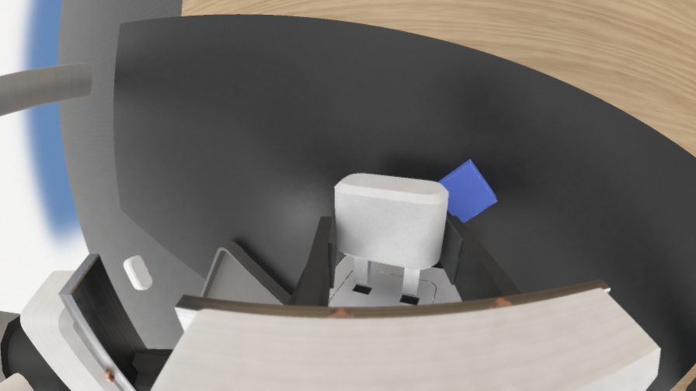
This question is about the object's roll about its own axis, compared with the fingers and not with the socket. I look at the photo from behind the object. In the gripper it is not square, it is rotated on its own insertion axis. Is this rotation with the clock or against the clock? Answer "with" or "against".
with

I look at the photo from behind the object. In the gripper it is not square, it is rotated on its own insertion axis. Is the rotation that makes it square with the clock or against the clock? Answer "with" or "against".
against
